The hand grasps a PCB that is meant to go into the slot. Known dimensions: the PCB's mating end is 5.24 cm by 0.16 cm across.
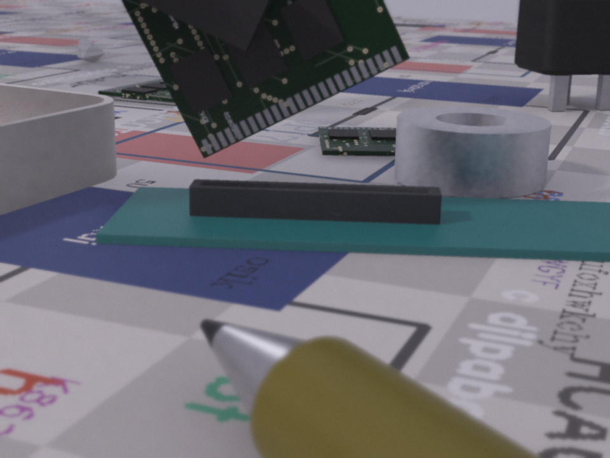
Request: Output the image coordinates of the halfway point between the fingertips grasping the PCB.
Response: [265, 16]
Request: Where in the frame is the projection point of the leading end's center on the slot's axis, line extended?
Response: [317, 107]
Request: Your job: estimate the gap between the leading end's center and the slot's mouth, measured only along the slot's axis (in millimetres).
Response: 19 mm
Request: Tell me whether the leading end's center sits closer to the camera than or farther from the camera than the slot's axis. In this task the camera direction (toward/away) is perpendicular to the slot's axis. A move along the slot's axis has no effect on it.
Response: closer
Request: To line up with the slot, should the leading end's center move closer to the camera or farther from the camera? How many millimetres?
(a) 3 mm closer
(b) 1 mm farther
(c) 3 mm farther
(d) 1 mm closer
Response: c
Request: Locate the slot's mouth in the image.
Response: [315, 187]
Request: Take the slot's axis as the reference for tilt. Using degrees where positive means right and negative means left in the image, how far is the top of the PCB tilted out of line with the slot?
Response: -27.3°
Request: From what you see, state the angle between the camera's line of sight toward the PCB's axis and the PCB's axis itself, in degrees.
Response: 84.4 degrees
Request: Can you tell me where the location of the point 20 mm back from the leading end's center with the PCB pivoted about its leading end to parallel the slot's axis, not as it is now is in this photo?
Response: [306, 19]
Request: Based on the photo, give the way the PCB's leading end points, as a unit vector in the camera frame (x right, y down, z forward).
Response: [0.44, 0.87, 0.21]
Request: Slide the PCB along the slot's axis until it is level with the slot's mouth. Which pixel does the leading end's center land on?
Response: [303, 189]
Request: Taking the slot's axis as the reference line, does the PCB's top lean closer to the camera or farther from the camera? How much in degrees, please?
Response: farther, 3.1 degrees
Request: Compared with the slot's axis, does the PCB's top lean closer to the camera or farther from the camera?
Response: farther
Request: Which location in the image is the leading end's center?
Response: [305, 109]
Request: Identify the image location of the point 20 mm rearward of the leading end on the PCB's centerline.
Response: [265, 28]
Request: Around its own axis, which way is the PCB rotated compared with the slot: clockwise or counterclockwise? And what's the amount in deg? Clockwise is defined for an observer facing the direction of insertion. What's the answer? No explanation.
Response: 0.0 degrees
